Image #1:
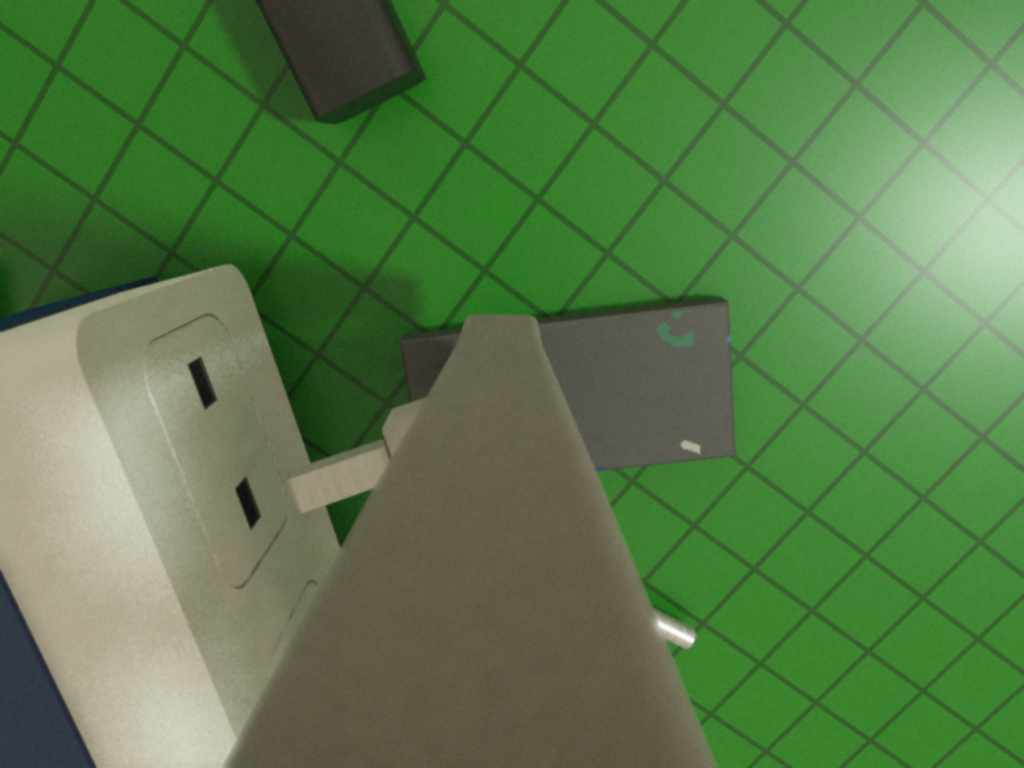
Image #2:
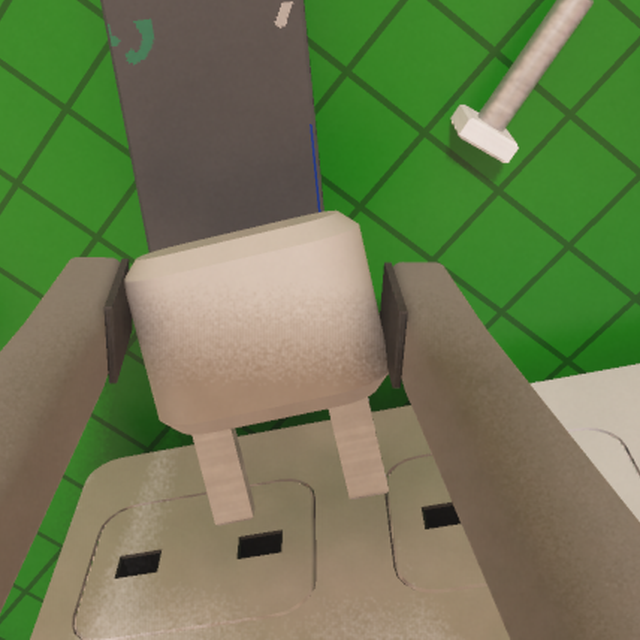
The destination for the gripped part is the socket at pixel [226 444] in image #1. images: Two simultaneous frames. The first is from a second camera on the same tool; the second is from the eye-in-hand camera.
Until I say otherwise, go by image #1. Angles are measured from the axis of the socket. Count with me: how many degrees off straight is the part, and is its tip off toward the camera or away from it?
15 degrees, toward the camera.
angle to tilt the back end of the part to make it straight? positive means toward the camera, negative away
+15°
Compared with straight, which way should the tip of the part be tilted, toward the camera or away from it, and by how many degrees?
Away from the camera, 15°
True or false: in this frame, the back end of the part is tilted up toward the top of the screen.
True
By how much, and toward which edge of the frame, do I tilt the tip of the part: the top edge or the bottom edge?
6° toward the top edge
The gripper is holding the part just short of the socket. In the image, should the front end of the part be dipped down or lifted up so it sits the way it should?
up
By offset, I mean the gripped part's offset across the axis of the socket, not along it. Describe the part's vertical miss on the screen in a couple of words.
Too far down
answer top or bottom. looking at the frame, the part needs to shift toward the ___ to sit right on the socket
top
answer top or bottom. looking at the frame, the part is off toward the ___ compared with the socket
bottom
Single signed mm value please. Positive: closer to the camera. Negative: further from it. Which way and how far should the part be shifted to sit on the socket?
4
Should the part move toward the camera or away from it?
toward
